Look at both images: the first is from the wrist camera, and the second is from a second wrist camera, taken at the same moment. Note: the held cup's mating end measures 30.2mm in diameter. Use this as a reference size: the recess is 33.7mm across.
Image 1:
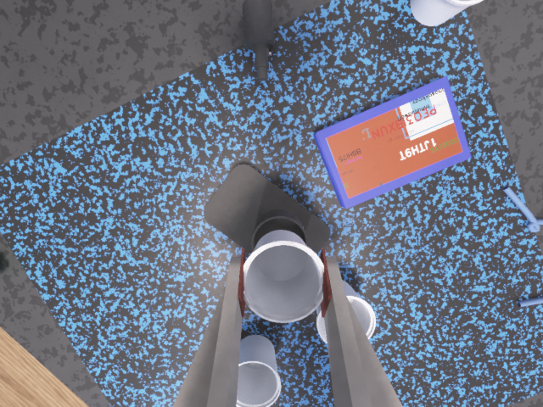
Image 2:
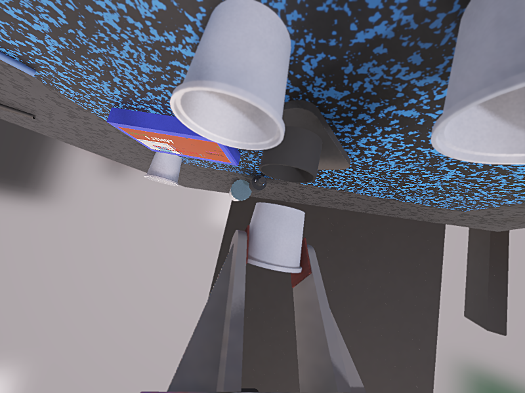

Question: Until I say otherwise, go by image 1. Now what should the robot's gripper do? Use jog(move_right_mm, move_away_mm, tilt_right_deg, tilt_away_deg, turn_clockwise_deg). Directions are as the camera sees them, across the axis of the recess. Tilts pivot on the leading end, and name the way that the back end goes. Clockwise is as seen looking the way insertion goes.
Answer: jog(0.0, 0.0, 0, 0, 0)
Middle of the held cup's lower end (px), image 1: (280, 256)
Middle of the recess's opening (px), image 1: (279, 243)
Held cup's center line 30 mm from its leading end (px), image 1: (283, 279)
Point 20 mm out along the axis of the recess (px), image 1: (280, 254)
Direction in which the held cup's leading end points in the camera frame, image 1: [0.00, -0.16, 0.99]
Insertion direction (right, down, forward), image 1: [0.00, -0.16, 0.99]
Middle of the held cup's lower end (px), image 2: (280, 208)
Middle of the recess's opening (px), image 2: (287, 174)
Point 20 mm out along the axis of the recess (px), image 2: (280, 205)
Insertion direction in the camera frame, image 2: [0.21, -0.97, 0.16]
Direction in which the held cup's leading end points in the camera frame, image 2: [0.21, -0.97, 0.16]
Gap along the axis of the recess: 22.2 mm
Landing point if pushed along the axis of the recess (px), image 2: (287, 174)
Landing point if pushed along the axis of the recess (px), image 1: (279, 243)
